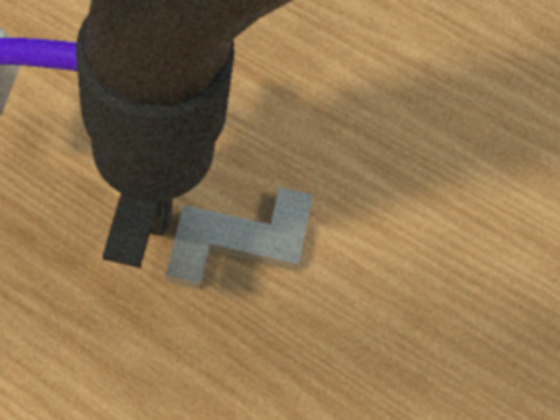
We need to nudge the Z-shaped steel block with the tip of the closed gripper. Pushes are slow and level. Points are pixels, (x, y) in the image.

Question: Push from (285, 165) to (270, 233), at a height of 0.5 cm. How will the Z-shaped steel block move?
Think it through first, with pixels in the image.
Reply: In the image, it goes mostly down.
The center of mass is at (239, 237).
The push's line passes right of the center of mass.
Pushing down, right of the center of mass, turns it clockwise.
Answer: It slides, and turns clockwise by about 25° (seen from above).
